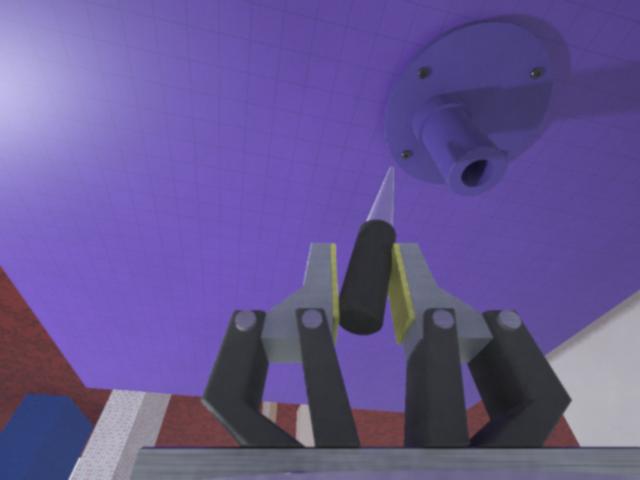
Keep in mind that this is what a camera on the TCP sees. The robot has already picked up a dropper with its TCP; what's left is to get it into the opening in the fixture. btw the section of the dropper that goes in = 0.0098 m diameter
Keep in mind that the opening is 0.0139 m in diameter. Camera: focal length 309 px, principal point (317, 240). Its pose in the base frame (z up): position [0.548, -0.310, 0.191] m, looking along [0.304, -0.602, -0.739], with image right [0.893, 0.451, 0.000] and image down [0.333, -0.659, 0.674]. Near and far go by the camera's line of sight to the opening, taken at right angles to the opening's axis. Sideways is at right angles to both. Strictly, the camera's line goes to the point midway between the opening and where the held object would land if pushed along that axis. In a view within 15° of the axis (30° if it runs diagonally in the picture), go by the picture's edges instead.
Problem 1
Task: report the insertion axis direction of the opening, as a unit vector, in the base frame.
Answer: [0.00, 0.00, -1.00]
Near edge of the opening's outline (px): (472, 162)
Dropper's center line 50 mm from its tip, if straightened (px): (420, 247)

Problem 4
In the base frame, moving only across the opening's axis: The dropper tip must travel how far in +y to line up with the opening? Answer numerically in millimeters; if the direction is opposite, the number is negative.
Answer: 14.8
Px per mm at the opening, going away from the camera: 1.8
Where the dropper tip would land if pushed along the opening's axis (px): (391, 167)

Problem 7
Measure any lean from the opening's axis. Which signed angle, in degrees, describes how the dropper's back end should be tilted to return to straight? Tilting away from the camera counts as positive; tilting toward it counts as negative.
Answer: +11°

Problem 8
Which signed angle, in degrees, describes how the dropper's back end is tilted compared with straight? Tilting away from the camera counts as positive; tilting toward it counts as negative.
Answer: -11°

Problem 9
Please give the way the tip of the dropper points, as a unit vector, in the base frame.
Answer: [0.26, 0.11, -0.96]

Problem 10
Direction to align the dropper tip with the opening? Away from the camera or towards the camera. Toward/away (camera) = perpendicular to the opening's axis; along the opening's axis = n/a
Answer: Away

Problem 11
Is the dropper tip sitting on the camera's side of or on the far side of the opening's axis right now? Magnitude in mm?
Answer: Camera's side, 25.4 mm
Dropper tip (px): (391, 168)

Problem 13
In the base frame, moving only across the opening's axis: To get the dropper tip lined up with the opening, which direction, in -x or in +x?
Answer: +x

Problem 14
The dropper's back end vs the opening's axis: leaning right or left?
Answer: Left

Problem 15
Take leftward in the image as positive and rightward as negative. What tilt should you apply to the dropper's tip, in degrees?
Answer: 12°
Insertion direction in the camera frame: [0.00, -0.67, 0.74]
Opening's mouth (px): (477, 173)

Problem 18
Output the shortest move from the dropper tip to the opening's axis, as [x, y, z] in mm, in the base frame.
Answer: [35.6, 14.8, 0.0]
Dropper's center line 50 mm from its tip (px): (375, 241)

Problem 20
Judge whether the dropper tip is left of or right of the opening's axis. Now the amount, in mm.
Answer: Left, 29.0 mm

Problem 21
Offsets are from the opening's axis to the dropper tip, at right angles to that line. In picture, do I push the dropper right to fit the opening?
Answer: Yes
